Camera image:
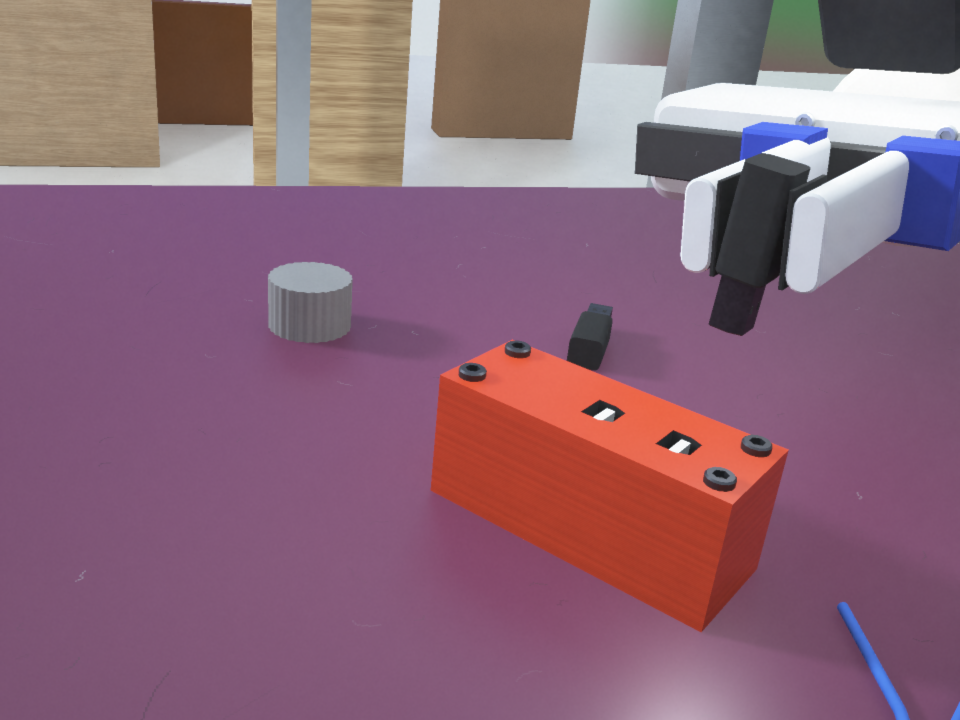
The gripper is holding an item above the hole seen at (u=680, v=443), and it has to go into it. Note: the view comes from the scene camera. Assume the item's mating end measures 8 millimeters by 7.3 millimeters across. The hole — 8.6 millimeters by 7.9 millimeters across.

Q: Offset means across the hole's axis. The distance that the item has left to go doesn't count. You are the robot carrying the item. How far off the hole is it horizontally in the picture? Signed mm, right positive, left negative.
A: +5.4 mm
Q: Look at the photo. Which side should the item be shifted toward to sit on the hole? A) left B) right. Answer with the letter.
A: A
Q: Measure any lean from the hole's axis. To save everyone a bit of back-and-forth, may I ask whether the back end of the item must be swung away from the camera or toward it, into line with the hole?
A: Away
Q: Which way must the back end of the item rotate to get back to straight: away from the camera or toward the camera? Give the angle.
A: Away from the camera, 2°
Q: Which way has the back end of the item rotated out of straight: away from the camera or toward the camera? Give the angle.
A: Toward the camera, 2°
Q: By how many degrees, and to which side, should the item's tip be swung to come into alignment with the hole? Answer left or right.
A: 3 degrees, right
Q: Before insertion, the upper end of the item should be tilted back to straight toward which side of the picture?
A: Left
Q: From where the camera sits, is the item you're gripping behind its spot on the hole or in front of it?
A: Behind
